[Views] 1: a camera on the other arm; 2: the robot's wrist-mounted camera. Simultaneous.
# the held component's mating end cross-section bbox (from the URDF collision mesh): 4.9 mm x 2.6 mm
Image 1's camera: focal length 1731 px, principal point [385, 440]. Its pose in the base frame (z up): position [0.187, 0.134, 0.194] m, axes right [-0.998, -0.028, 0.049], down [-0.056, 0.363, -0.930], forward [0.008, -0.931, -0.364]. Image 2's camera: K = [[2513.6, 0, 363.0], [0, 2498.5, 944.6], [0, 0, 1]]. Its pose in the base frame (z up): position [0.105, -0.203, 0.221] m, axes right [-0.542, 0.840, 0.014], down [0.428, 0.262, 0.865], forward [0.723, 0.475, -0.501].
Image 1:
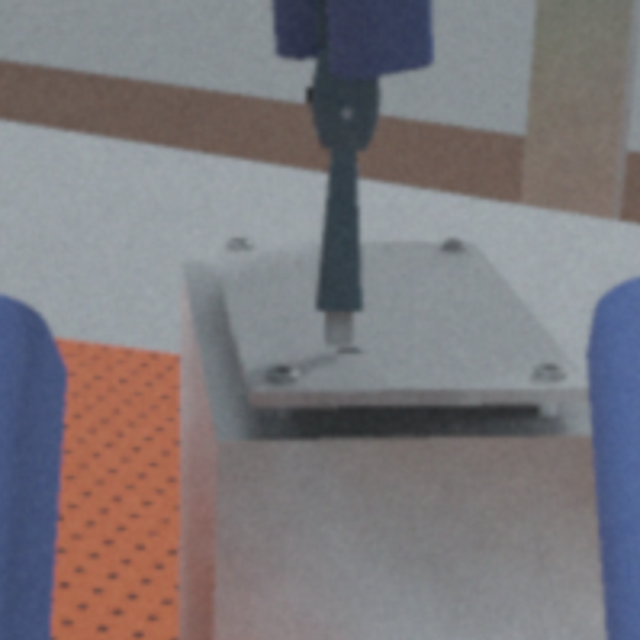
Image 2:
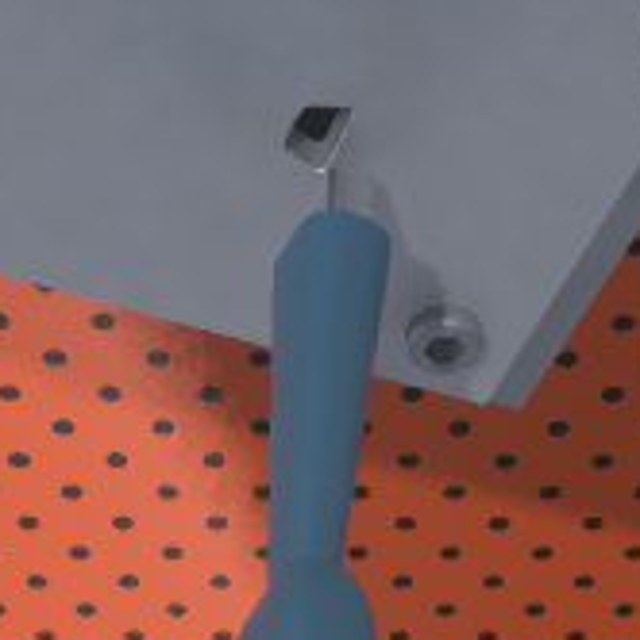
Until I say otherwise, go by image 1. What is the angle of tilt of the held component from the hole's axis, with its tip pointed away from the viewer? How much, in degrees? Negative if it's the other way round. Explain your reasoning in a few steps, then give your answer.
If it were straight, the held component would be seen about 72° from end-on
It's seen about 76° from end-on
Its rear end leans 76 - 72 = 4° away from the viewer, so its tip points toward the viewer
Answer: -4
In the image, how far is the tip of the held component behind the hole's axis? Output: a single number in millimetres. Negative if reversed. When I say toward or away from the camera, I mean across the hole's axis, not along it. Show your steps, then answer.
Image 1: tip at [338, 344], hole at [347, 350]
Image 2: tip at [338, 191], hole at [315, 135]
Let g be the gap along the axis, d the offset away from image 1's camera, and s the offset to the right in image 1
s ≈ -1.7 mm
In image 1 it looks 1.0 mm out along the axis: 0.95 g + 0.32 d = 1.0
In image 2 it looks 1.4 mm across the axis (right is positive): -0.87 d + 0.5 s = 1.4
Solving: g = 1.9 mm, d = -2.6 mm
Answer: -2.6
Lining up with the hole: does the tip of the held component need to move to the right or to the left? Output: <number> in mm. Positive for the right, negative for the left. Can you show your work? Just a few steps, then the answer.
Tip at [338, 344], hole at [347, 350]
Gap along the axis ≈ 1.9 mm
Pushed straight in, it lands at [337, 355]
Its miss has a component of 9.8 px to the left
Scale that way ≈ 5.91 px/mm
Offset = 9.8 / 5.91 = 1.7 mm
Answer: 1.7
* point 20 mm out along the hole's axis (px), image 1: [352, 236]
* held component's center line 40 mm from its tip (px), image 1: [345, 103]
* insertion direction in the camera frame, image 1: [-0.05, 0.93, 0.36]
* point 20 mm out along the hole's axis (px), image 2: [317, 379]
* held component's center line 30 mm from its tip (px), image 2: [305, 562]
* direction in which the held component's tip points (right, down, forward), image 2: [0.06, -0.85, 0.52]
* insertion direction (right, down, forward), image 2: [-0.01, -0.87, 0.50]
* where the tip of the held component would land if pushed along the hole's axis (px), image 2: [338, 169]
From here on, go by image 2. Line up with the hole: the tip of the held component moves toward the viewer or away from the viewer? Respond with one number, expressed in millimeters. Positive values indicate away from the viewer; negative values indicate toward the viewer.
-2.7
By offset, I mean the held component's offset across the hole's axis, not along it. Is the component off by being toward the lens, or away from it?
Away from the lens, 2.7 mm.
